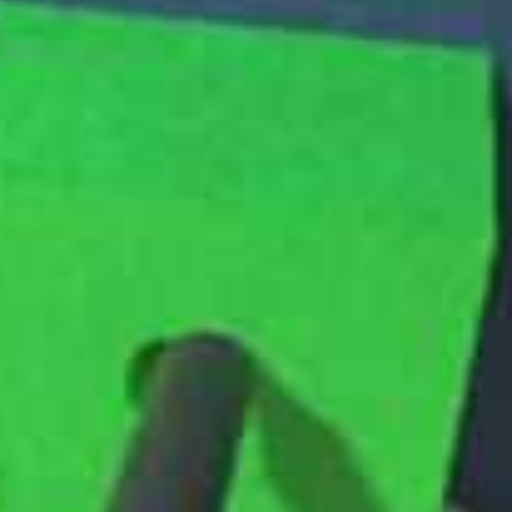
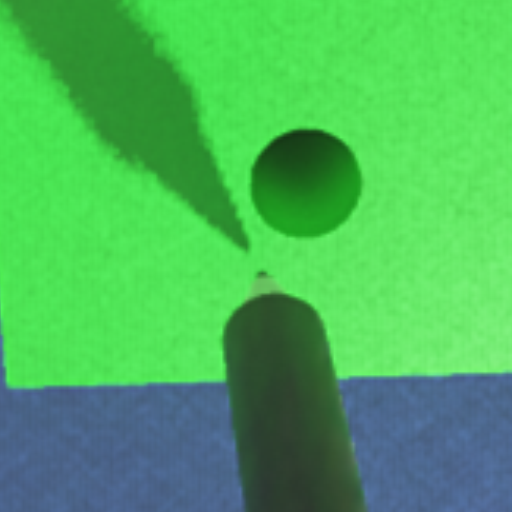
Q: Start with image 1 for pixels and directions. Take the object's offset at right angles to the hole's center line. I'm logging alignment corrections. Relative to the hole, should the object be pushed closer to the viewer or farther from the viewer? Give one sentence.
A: It should be pushed farther from the viewer.
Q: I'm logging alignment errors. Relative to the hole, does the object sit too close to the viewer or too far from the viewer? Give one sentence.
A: It sits too close to the viewer.
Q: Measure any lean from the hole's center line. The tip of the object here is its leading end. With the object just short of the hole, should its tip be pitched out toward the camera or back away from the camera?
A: Out toward the camera
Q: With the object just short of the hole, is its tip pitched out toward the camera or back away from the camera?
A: Back away from the camera
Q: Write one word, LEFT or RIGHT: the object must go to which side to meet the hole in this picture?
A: LEFT
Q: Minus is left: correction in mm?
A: -3.4 mm
